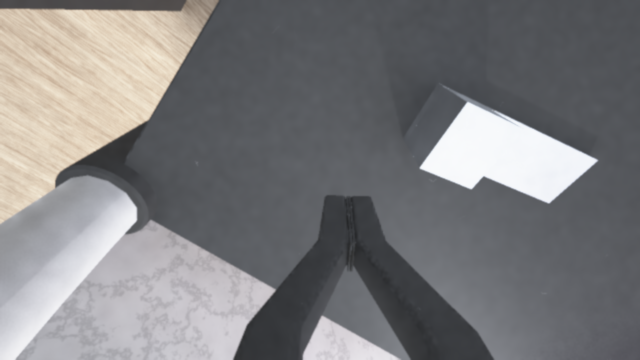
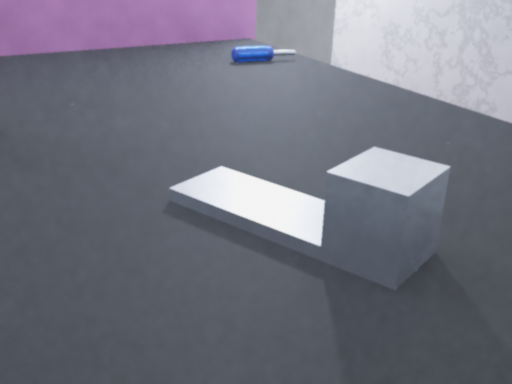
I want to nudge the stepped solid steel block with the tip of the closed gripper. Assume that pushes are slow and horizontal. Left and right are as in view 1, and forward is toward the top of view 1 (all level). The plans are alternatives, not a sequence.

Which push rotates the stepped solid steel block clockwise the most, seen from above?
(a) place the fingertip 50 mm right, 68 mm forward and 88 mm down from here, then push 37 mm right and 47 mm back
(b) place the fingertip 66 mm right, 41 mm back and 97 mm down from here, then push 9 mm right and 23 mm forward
(b)

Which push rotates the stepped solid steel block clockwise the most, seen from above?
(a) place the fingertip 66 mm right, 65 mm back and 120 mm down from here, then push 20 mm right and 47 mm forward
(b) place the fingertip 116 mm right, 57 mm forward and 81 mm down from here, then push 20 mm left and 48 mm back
(a)

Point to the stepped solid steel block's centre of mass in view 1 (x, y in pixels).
(476, 142)

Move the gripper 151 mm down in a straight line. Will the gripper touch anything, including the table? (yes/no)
yes

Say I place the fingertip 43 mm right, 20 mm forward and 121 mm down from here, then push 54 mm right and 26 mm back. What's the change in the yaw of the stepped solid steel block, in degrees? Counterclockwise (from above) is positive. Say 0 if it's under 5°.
0

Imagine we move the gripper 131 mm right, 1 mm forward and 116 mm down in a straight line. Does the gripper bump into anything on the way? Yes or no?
Yes
